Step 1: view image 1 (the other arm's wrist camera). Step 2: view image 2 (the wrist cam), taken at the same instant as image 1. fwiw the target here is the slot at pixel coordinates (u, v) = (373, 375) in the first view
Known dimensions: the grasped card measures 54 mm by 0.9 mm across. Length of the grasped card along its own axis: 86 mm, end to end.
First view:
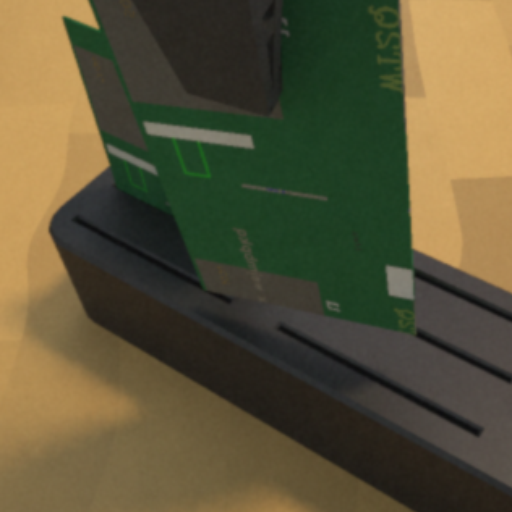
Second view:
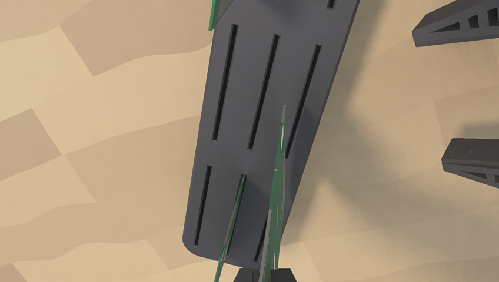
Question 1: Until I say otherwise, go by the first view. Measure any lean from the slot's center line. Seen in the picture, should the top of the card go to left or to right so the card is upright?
right

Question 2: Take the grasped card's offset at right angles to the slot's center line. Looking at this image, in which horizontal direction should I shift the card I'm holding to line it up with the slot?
To the right.

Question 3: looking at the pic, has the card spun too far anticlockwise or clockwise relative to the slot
anticlockwise

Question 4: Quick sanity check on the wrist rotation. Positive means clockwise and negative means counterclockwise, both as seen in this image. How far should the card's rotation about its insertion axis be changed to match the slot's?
12°

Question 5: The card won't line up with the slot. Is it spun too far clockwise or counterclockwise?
It's spun 12° too far counterclockwise.

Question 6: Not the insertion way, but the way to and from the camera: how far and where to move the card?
12.0 mm closer to the camera
